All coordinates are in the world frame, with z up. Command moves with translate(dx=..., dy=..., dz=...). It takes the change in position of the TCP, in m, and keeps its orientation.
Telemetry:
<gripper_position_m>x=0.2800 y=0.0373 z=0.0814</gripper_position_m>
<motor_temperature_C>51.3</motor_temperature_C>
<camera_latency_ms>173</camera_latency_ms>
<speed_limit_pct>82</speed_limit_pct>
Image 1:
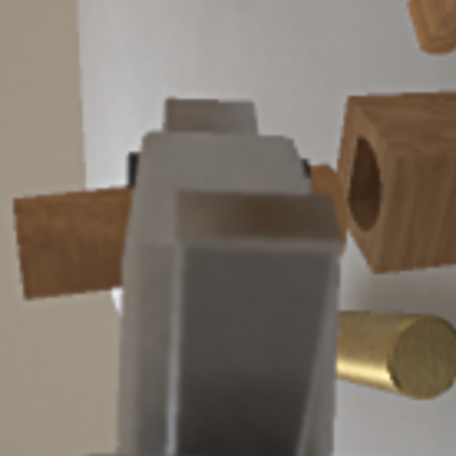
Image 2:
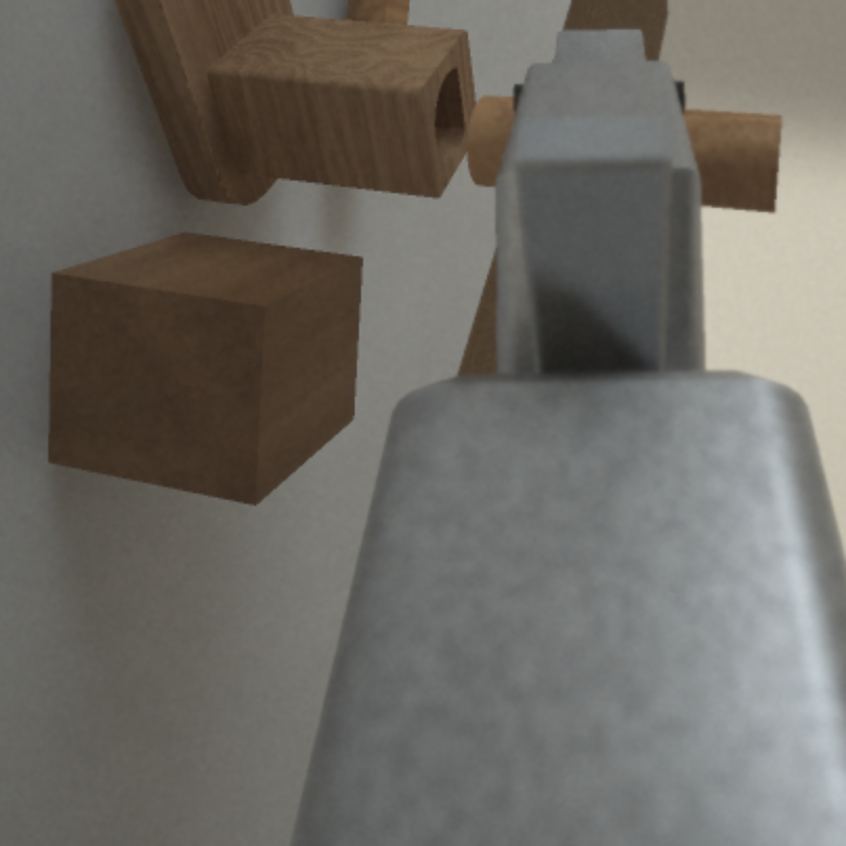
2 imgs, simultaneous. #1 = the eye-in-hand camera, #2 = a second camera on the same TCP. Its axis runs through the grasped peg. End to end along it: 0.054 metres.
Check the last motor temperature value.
51.3 C
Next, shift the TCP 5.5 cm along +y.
translate(dx=0.0000, dy=0.0550, dz=0.0000)
